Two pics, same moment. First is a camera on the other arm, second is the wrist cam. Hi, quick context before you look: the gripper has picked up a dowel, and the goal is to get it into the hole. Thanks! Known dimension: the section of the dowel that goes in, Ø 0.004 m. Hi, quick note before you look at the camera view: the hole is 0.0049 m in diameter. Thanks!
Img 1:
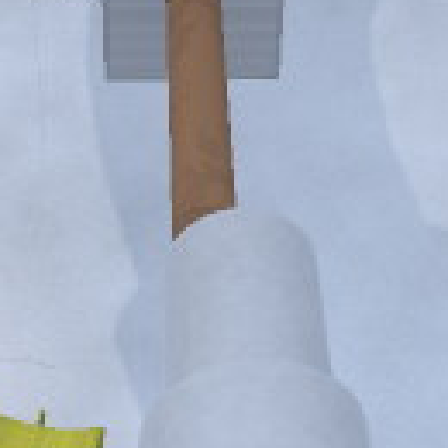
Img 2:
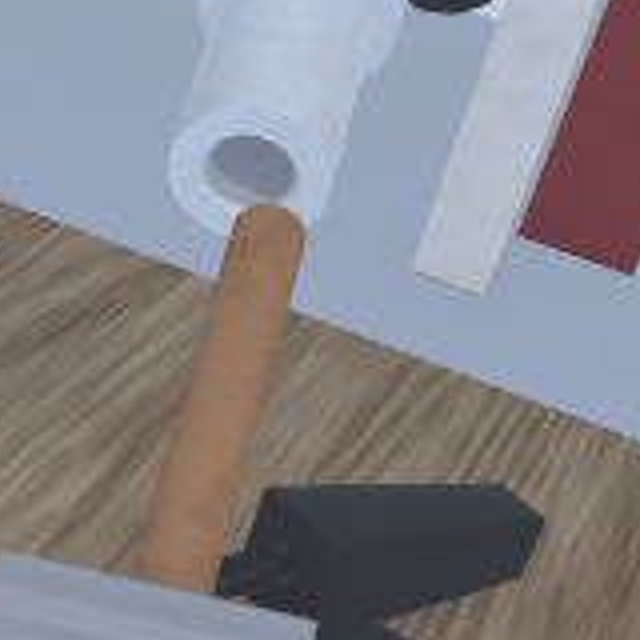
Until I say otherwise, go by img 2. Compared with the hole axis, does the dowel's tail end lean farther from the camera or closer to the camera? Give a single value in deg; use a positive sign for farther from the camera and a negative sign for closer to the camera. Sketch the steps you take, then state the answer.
If it were straight, the dowel would be seen about 41° from end-on
It's seen about 41° from end-on
Its tail end leans 41 - 41 = 0°
Answer: 0

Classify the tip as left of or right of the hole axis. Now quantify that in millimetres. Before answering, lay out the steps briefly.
Tip at [269, 233], hole at [248, 176]
Gap along the axis ≈ 4.2 mm
Pushed straight in, it lands at [283, 183]
Its miss has a component of 35.4 px right
Scale that way ≈ 18.09 px/mm
Offset = 35.4 / 18.09 = 2.0 mm
Answer: 2.0 mm right
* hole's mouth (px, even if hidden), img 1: [240, 273]
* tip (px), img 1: [205, 232]
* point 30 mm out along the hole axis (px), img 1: [221, 24]
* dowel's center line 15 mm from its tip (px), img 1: [198, 103]
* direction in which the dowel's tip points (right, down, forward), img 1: [0.00, 0.74, -0.67]
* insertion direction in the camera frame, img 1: [0.00, 0.74, -0.67]
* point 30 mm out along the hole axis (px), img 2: [123, 595]
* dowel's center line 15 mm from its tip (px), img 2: [212, 434]
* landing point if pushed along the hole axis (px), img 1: [207, 273]
